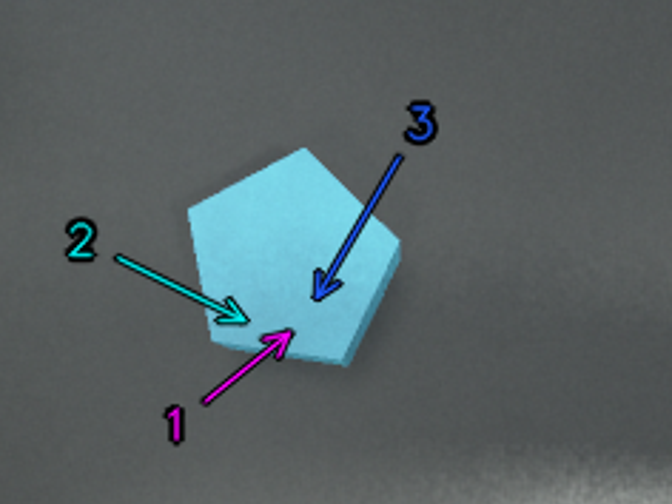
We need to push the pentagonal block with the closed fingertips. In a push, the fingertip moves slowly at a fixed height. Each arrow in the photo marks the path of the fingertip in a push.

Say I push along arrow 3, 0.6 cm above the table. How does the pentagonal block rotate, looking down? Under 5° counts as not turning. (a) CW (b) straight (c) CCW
a
